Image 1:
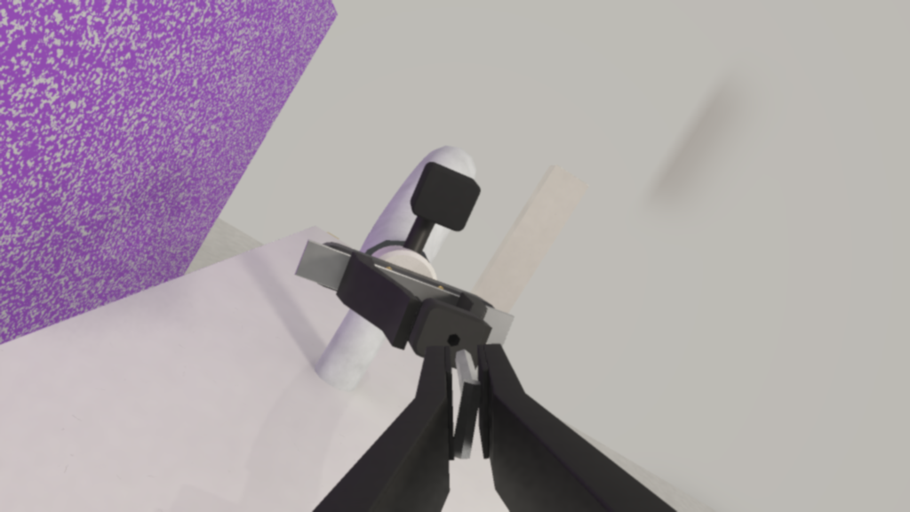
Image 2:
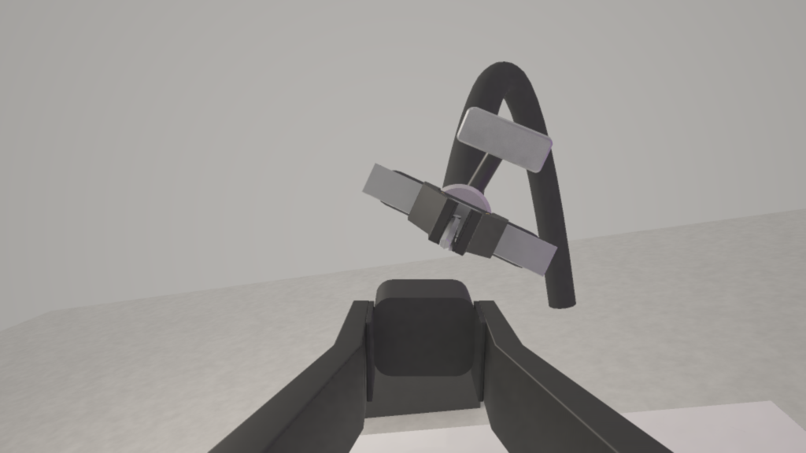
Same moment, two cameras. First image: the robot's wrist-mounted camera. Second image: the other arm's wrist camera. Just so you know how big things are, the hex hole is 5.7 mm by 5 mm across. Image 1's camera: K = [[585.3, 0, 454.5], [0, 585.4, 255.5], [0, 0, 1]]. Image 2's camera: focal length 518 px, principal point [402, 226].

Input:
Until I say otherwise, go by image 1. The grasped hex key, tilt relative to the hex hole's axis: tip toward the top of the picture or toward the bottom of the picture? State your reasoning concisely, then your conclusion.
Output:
Tip at [462, 356]
30 mm back along its center line: [468, 379]
If it were straight, that would be at [489, 388]
The difference has a component of 9.3 px toward the top of the picture
At about 3.84 px/mm, that's 9.3 / 3.84 = 2.4 mm
Its rear end leans asin(2.4 / 30) = 5° that way, so its tip points toward the bottom of the picture
Final answer: down

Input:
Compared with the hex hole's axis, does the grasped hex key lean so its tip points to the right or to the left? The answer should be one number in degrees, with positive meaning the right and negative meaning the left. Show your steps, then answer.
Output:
Tip at [462, 356]
30 mm back along its center line: [468, 379]
If it were straight, that would be at [489, 388]
The difference has a component of 20.9 px to the left
At about 3.83 px/mm, that's 20.9 / 3.83 = 5.5 mm
Its rear end leans asin(5.5 / 30) = 11° that way, so its tip points to the right
Final answer: 11

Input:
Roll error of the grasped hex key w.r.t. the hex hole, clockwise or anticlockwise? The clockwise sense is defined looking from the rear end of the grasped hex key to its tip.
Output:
anticlockwise

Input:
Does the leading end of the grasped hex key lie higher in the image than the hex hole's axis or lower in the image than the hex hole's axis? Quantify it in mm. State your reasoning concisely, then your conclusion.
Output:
Tip at [462, 356], hex hole at [453, 340]
Gap along the axis ≈ 60.2 mm
Pushed straight in, it lands at [429, 317]
Its miss has a component of 24.0 px toward the top of the picture
Scale that way ≈ 2.42 px/mm
Offset = 24.0 / 2.42 = 9.9 mm
Final answer: higher, 9.9 mm
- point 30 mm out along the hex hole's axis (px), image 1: [471, 360]
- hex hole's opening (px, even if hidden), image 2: [416, 314]
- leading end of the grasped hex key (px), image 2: [444, 244]
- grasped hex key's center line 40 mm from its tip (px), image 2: [454, 221]
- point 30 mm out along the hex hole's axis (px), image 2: [414, 281]
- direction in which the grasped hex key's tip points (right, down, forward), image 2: [-0.20, 0.23, -0.95]
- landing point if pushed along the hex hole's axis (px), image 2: [460, 297]

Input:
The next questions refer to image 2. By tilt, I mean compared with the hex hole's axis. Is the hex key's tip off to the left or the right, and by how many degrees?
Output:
The left, 11°

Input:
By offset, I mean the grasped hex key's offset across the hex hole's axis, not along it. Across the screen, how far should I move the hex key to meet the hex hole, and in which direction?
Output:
13.9 mm to the left
